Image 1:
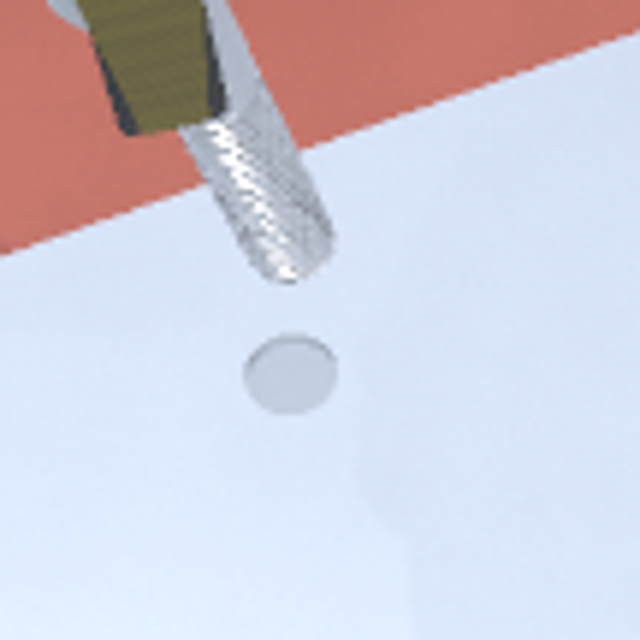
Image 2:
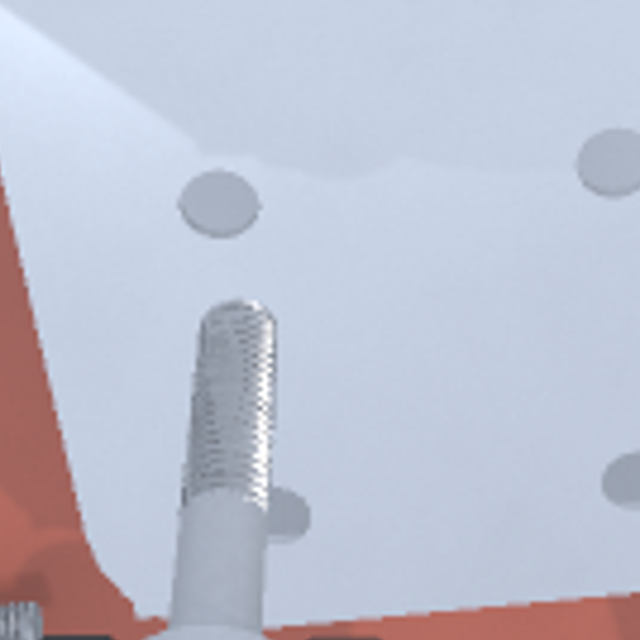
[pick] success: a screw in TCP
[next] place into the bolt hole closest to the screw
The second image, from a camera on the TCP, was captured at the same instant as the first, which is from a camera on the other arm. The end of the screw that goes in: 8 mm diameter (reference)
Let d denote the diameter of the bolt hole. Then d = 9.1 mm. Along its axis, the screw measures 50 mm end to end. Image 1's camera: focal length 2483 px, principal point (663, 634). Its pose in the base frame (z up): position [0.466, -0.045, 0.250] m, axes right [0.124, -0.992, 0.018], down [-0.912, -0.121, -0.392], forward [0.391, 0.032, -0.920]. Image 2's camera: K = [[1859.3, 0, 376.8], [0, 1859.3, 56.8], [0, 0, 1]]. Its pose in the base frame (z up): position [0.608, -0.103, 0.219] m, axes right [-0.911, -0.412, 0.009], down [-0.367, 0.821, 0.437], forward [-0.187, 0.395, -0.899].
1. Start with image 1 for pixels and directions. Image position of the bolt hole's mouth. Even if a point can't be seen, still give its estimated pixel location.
(291, 374)
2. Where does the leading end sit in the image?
(292, 245)
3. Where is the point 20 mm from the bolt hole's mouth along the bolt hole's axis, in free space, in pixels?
(264, 266)
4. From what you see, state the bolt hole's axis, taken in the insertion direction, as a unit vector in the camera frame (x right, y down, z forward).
[-0.02, 0.39, 0.92]
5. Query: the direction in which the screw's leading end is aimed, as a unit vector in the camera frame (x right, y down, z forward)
[0.12, 0.35, 0.93]
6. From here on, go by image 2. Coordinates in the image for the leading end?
(239, 327)
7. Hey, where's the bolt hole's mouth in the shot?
(219, 204)
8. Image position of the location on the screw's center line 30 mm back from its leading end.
(220, 564)
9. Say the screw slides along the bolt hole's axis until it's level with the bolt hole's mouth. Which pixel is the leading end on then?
(253, 184)
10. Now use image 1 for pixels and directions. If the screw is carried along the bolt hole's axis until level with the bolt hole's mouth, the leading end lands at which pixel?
(327, 402)
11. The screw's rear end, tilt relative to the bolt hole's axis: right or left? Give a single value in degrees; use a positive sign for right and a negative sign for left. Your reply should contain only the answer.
-8
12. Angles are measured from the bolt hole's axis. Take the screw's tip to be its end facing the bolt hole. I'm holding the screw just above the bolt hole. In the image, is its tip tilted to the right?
Yes
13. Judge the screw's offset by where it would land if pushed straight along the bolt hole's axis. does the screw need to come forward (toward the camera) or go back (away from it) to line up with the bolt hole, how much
back, 3.8 mm
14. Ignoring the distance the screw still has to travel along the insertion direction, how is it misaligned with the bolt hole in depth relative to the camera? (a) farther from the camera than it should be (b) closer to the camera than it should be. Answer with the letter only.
b
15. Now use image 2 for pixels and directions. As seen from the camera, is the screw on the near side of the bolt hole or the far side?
near
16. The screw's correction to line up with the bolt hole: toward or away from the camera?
Away
